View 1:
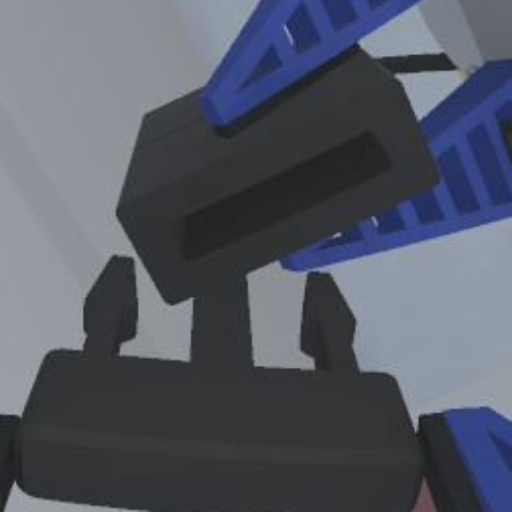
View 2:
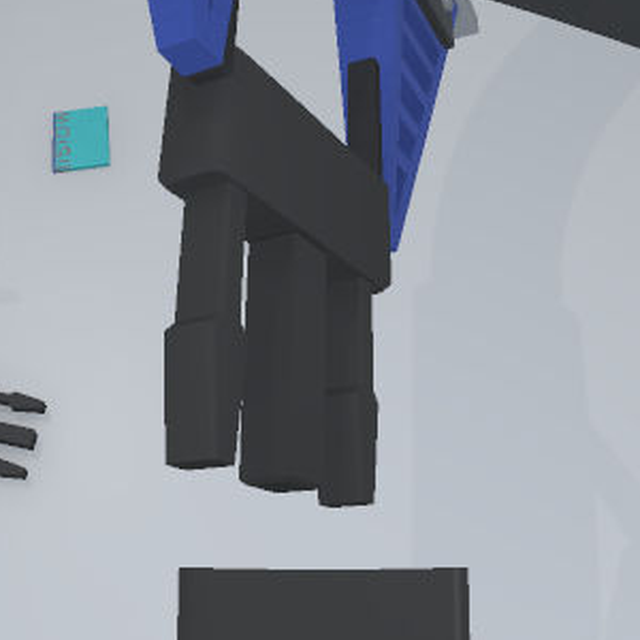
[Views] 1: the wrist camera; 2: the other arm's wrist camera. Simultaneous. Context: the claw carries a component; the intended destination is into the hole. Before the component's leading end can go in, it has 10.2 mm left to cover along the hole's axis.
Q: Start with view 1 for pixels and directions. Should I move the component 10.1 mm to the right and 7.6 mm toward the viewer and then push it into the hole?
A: Not yet. Twist the component 31 degrees anticlockwise, as seen from its back end. Then make that move, and slide it straight in.

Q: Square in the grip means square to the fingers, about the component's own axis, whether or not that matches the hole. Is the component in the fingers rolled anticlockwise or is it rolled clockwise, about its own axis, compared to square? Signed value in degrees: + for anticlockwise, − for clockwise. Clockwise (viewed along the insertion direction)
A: -5

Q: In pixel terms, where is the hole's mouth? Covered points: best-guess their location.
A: [280, 197]

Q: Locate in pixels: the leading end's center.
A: [219, 284]

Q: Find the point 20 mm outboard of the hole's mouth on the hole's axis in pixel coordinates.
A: [295, 252]

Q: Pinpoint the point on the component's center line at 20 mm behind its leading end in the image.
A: [219, 360]

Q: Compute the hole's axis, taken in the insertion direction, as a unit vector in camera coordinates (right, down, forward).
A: [-0.01, -0.18, 0.98]

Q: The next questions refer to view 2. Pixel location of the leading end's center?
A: [282, 487]

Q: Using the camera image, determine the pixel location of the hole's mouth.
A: [323, 583]

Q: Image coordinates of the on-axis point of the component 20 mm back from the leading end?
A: [286, 304]

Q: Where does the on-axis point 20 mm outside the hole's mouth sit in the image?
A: [323, 362]

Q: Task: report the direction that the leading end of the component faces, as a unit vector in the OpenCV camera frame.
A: [-0.01, 0.93, -0.37]

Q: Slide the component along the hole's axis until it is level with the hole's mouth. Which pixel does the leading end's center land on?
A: [281, 587]

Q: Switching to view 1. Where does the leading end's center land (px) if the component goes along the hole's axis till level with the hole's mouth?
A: [218, 254]
